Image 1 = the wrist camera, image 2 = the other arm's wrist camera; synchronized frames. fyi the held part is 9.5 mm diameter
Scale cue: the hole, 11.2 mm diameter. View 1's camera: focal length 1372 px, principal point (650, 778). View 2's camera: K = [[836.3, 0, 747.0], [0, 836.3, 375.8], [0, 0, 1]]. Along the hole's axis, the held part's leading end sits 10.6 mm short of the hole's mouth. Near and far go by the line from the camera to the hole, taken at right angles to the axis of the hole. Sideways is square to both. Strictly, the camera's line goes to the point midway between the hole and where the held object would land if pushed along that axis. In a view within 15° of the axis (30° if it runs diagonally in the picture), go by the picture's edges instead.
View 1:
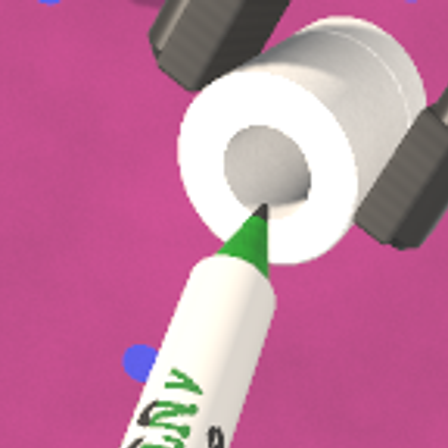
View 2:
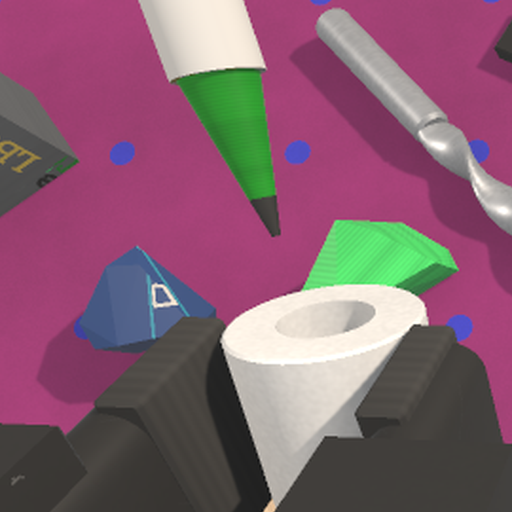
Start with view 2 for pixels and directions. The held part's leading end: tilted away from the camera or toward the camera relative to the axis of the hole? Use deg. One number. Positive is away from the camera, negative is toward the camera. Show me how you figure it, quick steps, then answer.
If it were straight, the held part would be seen about 73° from end-on
It's seen about 89° from end-on
Its back end leans 89 - 73 = 16° away from the camera, so its leading end points toward the camera
Final answer: -16
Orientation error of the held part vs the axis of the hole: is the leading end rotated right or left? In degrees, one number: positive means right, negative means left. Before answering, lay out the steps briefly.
Leading end at (276, 236)
20 mm back along its center line: (211, 53)
If it were straight, that would be at (225, 51)
The difference has a component of 15.6 px left
At about 10.82 px/mm, that's 15.6 / 10.82 = 1.4 mm
Its back end leans asin(1.4 / 20) = 4° that way, so its leading end points right
Final answer: 4
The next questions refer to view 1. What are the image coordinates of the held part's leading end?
(264, 206)
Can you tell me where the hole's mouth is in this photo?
(267, 173)
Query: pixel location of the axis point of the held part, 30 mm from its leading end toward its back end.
(207, 361)
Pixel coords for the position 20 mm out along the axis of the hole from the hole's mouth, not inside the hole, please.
(214, 217)
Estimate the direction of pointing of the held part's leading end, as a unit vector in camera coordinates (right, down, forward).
[0.03, -0.80, 0.60]
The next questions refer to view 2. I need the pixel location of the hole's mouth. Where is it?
(326, 318)
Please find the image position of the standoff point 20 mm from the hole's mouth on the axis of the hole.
(283, 153)
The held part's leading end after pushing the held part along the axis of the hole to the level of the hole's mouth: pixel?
(299, 320)
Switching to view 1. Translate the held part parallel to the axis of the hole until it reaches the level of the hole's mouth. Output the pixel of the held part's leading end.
(290, 184)
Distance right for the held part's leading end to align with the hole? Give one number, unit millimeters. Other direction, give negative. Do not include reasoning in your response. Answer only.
-2.8
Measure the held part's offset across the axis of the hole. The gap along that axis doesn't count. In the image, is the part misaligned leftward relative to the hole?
No
